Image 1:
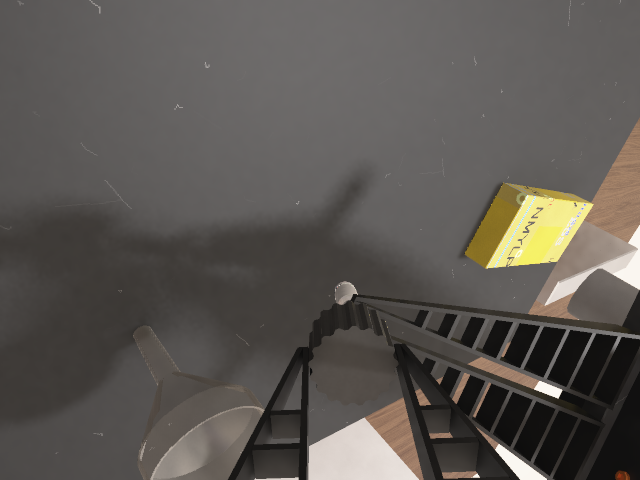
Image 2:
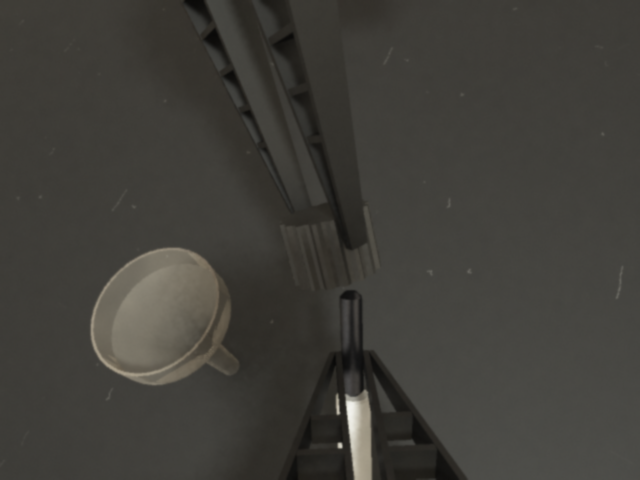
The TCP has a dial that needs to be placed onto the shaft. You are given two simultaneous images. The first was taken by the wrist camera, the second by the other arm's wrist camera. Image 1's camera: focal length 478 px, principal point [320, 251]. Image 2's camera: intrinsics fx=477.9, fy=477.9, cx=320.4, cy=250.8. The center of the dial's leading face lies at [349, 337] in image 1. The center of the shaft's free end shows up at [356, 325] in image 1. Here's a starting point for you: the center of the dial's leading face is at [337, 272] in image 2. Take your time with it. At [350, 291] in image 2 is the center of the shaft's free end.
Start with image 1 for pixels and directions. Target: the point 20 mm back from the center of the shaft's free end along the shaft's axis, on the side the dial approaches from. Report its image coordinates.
[362, 343]
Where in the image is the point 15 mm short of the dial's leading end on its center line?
[352, 363]
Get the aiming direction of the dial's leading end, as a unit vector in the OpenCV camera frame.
[-0.01, -0.29, 0.96]
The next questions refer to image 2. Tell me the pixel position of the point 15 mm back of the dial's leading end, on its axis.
[324, 217]
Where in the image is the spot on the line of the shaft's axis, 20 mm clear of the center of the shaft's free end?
[348, 215]
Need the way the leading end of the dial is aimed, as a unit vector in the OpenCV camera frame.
[0.23, 0.93, 0.28]
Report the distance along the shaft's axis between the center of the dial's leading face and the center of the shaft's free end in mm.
5 mm
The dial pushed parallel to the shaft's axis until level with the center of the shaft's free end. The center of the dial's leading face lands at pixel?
[338, 290]
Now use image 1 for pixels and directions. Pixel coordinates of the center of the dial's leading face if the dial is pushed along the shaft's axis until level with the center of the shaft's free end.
[347, 333]
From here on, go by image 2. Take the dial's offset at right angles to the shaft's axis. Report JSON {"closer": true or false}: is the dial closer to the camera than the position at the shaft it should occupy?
{"closer": false}
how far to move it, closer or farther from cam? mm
closer, 1 mm
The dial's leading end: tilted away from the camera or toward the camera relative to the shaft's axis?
Away
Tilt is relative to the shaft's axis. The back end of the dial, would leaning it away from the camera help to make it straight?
Yes
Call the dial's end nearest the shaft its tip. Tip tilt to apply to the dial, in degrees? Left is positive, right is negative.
+11°
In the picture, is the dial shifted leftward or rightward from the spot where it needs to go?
It's shifted leftward.
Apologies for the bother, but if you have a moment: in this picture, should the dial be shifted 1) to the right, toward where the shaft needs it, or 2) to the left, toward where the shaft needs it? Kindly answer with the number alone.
1
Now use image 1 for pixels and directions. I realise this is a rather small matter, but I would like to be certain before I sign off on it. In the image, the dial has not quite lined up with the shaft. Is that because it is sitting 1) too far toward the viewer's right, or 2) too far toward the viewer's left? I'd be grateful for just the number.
2
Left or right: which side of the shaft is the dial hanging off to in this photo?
left
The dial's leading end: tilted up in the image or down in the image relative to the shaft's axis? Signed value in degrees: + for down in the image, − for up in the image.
-12
